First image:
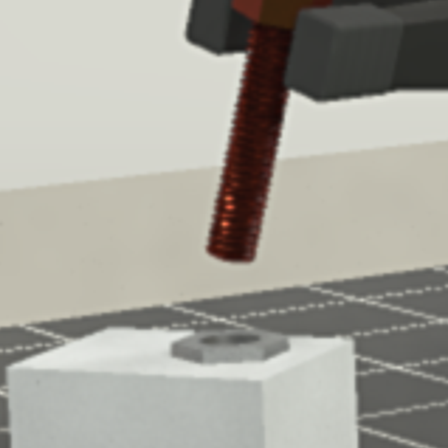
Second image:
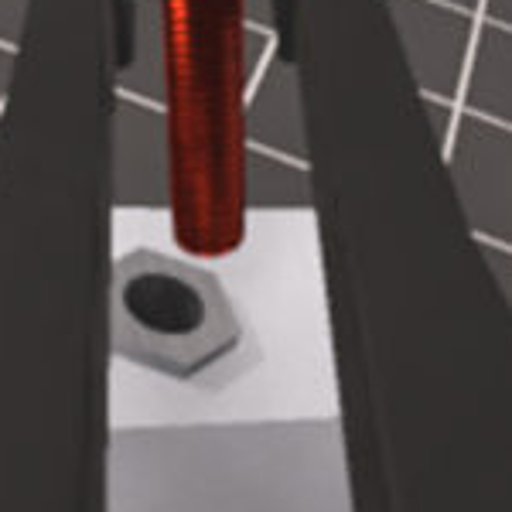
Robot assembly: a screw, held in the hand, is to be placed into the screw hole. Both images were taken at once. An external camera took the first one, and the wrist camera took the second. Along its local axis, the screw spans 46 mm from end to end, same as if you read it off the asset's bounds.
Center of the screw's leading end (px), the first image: [230, 254]
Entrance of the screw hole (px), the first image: [229, 339]
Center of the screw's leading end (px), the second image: [208, 234]
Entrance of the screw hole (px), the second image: [164, 303]
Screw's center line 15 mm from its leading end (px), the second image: [205, 120]
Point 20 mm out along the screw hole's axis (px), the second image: [214, 161]
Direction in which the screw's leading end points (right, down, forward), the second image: [0.04, 0.86, 0.51]
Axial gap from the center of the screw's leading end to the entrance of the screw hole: 12.5 mm
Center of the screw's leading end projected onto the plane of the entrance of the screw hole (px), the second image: [177, 321]
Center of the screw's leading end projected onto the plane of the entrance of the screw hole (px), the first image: [233, 336]
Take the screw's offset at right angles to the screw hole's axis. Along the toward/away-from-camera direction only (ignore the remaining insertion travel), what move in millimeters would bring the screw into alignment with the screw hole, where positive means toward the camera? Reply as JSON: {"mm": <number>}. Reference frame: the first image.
{"mm": 2.7}
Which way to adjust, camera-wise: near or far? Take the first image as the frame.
Near.
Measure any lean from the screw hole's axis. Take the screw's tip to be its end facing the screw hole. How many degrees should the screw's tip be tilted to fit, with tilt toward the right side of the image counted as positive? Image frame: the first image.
13°
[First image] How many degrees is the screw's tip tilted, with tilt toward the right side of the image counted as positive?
-13°
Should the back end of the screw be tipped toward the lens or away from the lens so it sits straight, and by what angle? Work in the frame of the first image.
Away from the lens, 11°
